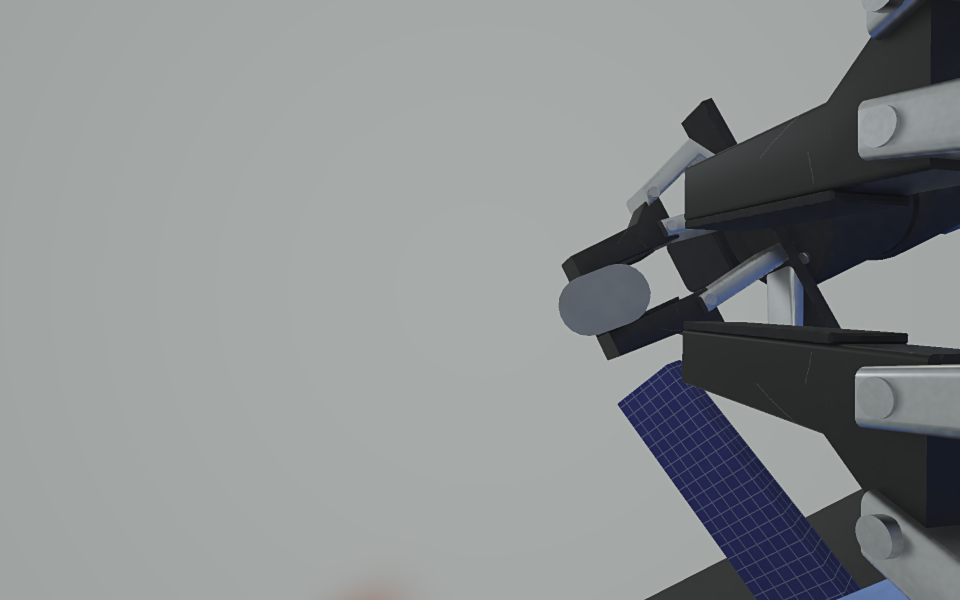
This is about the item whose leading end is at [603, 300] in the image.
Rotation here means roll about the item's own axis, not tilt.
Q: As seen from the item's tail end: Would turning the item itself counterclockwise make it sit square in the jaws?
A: no
